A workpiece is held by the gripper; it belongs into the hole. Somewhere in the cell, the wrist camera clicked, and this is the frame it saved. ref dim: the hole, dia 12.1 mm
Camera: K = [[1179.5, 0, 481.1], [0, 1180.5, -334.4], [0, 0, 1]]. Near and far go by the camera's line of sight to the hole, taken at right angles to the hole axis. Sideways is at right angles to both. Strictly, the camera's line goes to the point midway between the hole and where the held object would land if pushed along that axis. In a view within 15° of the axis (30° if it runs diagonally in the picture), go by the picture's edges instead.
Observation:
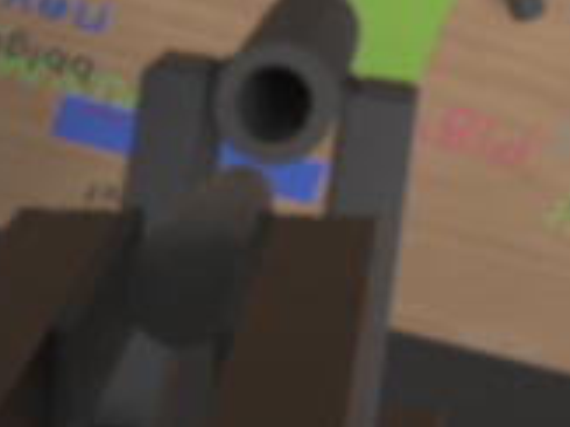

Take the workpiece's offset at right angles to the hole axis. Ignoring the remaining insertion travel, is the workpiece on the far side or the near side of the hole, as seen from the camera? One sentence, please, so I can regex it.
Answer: It is on the far side.

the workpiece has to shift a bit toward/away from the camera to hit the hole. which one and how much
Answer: toward, 3 mm

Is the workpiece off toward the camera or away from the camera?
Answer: away from the camera

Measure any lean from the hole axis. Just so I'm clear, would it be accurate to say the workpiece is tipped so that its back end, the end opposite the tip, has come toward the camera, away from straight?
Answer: Yes
